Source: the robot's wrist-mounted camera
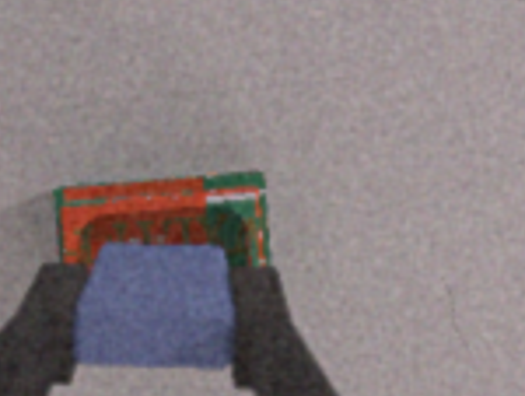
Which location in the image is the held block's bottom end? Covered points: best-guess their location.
(161, 267)
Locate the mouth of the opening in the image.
(164, 258)
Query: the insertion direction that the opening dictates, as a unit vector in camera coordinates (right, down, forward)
[0.00, -0.02, 1.00]
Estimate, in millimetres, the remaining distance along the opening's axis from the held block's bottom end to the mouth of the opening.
Can't tell exactly when looking along the axis: probably 0 to 13 mm. A look from the side would help.
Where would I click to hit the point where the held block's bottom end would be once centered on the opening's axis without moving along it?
(164, 260)
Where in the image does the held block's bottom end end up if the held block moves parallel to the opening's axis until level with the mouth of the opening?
(161, 265)
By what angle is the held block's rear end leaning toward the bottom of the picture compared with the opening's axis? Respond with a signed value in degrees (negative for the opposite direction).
6.5
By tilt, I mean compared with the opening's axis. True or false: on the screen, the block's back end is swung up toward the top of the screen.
False
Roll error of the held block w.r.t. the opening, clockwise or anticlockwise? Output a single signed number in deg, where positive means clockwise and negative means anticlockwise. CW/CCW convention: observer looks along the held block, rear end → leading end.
5.9
